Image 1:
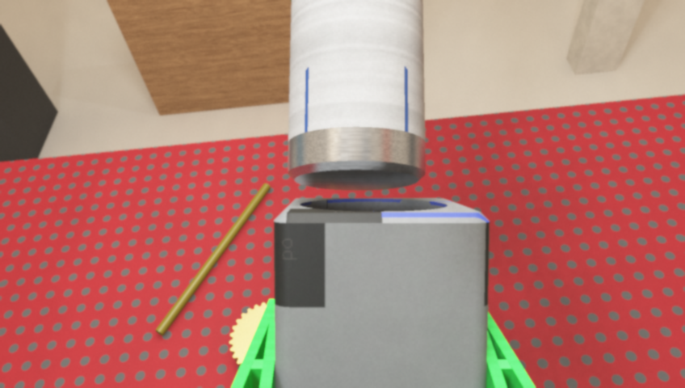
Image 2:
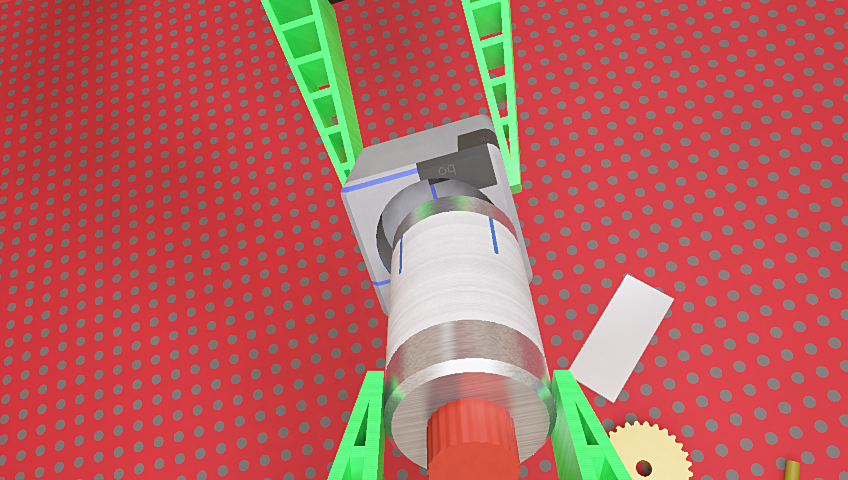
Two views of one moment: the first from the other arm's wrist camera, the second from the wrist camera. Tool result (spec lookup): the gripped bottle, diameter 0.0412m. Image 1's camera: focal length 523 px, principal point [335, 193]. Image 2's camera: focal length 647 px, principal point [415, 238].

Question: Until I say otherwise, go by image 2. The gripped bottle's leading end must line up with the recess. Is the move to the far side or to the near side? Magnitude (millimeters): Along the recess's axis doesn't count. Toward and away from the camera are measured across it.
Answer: far side, 0.8 mm

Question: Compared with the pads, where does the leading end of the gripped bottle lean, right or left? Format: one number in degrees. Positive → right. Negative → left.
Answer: 0

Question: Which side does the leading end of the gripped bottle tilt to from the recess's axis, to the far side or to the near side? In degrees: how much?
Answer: near side, 12 degrees

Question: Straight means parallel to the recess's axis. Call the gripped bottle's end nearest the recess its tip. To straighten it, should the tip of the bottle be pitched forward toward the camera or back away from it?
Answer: The tip should be pitched back away from the camera.

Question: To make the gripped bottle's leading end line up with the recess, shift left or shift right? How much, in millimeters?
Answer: left, 5.0 mm

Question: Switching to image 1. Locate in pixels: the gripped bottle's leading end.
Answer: [356, 181]

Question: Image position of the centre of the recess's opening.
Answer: [372, 204]

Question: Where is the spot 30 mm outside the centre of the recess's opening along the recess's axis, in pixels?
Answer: [373, 103]

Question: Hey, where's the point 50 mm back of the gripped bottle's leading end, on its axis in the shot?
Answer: [356, 24]

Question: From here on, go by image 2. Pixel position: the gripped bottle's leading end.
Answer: [454, 246]

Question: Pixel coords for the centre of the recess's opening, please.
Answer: [440, 239]

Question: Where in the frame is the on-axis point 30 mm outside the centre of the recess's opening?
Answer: [438, 278]

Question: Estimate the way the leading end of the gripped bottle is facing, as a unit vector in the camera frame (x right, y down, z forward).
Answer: [0.00, -0.57, 0.82]

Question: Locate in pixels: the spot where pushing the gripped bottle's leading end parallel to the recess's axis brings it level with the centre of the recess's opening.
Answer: [454, 238]

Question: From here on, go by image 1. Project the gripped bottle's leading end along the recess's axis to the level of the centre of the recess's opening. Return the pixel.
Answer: [356, 204]
